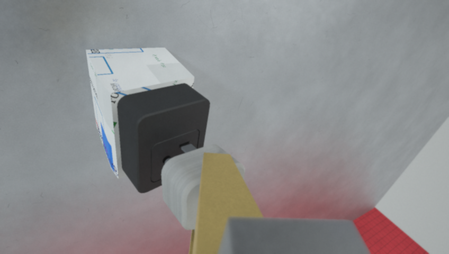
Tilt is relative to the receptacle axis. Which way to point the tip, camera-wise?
Toward the camera.
